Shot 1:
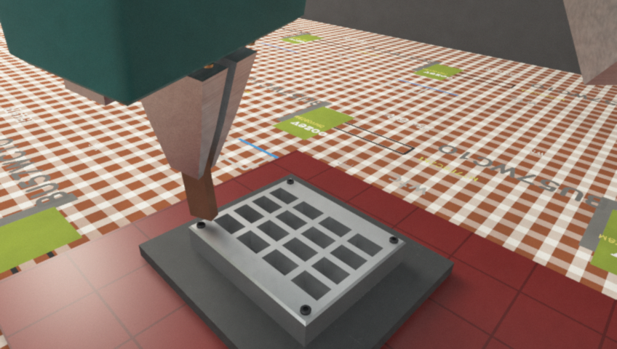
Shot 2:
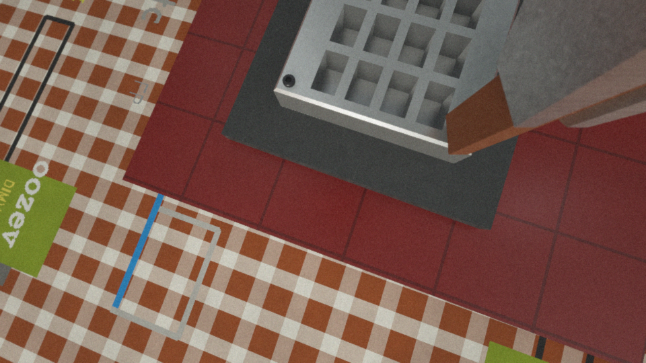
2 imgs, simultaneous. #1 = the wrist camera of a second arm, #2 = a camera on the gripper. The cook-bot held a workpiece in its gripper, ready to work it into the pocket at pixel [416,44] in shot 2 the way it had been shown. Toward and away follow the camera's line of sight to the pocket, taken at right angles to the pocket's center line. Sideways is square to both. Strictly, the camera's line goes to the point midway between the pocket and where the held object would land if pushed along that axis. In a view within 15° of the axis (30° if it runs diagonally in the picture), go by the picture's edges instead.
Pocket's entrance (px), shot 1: (272, 230)
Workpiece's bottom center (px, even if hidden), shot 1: (204, 216)
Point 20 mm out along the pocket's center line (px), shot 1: (272, 203)
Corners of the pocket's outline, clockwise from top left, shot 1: (255, 226), (269, 219), (290, 233), (276, 241)
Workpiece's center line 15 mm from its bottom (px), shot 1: (200, 196)
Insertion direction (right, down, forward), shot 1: [-0.04, 0.86, 0.51]
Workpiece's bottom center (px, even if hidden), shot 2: (455, 135)
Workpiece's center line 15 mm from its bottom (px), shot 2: (481, 120)
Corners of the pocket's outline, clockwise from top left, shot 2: (411, 22), (436, 28), (422, 68), (397, 60)
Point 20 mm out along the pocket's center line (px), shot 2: (435, 4)
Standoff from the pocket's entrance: 4.1 mm
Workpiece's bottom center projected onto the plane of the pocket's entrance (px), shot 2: (450, 138)
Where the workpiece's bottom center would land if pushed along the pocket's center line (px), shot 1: (205, 221)
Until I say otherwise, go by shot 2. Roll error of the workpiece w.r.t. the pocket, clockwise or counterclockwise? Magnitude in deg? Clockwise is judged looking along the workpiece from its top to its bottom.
21° counterclockwise
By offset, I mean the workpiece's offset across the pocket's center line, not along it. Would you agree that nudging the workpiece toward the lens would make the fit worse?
Yes
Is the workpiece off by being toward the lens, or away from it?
Toward the lens, 25.9 mm.
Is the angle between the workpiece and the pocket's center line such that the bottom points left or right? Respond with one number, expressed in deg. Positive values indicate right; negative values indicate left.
-4
